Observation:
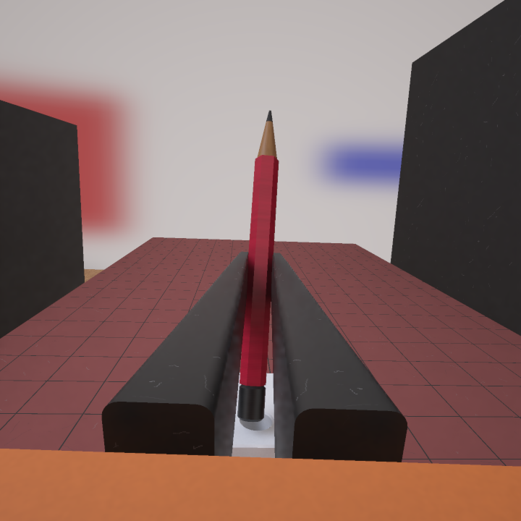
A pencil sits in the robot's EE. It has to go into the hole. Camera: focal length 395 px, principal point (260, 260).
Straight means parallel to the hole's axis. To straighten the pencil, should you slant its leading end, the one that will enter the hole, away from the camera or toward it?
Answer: away

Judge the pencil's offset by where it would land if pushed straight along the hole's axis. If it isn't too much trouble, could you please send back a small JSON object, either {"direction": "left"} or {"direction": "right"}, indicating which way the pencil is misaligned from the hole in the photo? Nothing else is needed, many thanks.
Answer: {"direction": "left"}

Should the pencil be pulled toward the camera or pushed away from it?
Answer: pushed

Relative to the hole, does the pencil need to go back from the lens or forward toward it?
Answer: Back from the lens, 6.8 mm.
